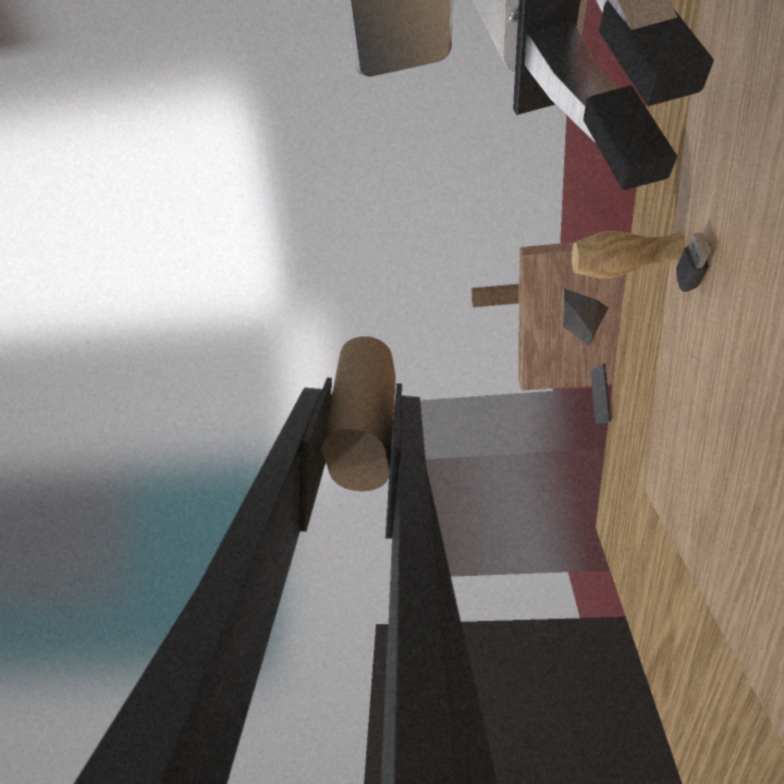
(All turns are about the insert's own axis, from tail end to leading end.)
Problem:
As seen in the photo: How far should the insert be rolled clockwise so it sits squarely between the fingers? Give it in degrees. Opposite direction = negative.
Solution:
11

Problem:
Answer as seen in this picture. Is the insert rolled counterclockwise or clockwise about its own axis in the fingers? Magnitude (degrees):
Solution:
counterclockwise, 11°

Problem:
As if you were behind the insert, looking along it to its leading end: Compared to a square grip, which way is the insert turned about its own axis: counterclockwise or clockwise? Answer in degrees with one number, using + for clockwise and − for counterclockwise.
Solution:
-11

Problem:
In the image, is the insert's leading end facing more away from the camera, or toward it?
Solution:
away
